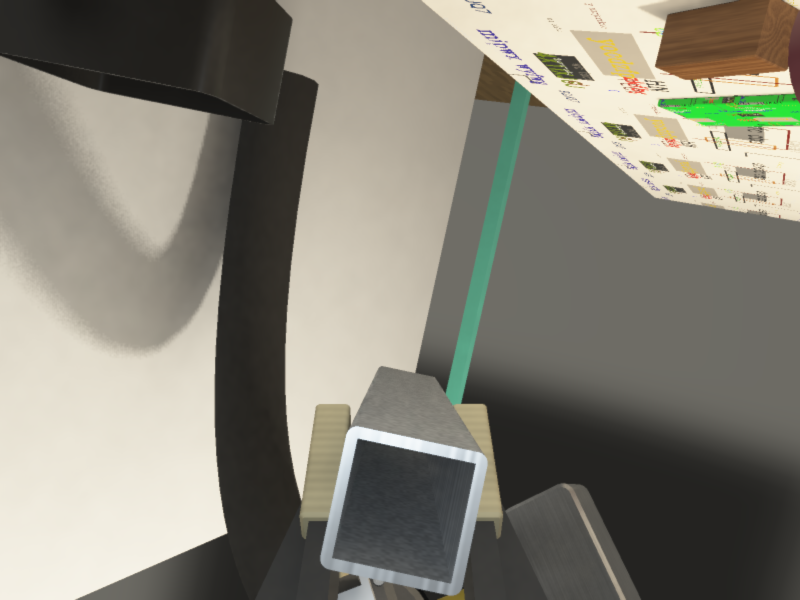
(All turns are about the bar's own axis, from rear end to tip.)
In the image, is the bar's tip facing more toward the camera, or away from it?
Away
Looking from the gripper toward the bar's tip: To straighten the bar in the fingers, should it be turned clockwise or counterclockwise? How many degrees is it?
Counterclockwise, 12.0°
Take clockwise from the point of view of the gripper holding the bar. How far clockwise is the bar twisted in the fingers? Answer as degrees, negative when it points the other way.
+12.0
